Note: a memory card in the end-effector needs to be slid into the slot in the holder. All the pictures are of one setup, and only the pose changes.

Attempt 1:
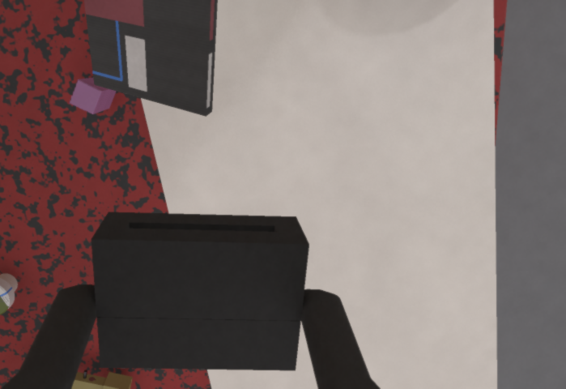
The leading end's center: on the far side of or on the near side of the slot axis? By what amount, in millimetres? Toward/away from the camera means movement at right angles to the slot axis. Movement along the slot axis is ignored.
14.8 mm to the far side
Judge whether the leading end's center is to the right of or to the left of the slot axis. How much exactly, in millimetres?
8.7 mm left
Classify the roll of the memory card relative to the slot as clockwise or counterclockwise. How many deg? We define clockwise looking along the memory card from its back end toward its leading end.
27 deg clockwise
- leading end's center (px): [150, 98]
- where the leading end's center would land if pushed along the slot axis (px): [152, 197]

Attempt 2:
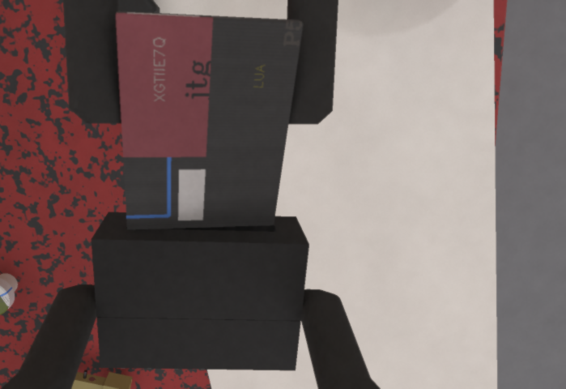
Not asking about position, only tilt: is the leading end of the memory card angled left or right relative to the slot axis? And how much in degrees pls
1 deg left
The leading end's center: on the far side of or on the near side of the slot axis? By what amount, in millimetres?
0.1 mm to the far side
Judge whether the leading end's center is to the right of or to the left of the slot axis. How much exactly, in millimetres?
0.0 mm
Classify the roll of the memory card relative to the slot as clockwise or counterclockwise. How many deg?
8 deg counterclockwise
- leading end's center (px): [201, 224]
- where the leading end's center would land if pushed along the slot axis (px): [201, 226]

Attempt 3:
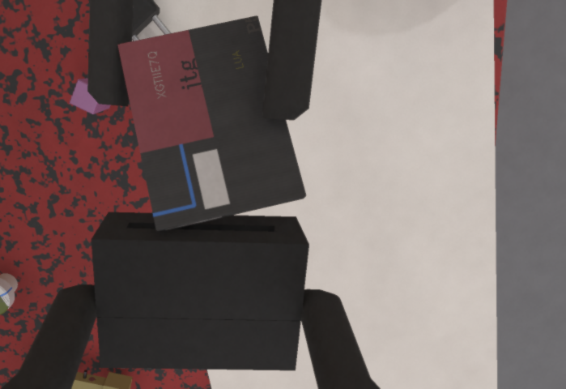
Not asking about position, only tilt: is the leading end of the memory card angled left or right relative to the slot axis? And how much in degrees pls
15 deg right
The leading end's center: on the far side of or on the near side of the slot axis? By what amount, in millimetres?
2.3 mm to the near side
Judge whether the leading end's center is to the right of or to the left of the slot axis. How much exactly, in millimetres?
4.8 mm right
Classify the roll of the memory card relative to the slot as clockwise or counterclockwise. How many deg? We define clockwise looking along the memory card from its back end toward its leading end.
3 deg counterclockwise
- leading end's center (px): [232, 214]
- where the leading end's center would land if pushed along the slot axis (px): [231, 233]

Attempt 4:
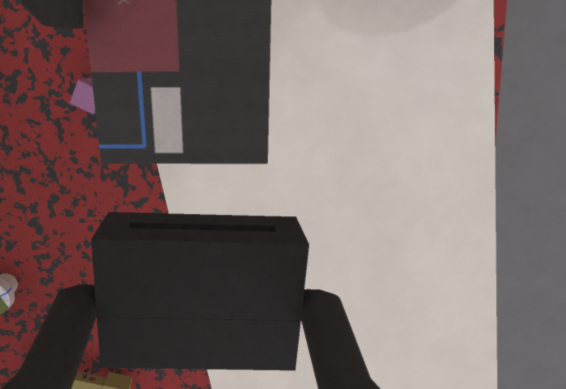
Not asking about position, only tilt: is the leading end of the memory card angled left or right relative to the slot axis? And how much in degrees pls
3 deg right
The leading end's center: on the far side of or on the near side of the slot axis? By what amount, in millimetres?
4.8 mm to the near side
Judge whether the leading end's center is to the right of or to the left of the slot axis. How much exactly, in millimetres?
2.8 mm left
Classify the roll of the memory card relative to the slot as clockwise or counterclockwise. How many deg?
5 deg clockwise
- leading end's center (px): [184, 162]
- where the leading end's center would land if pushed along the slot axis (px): [184, 239]
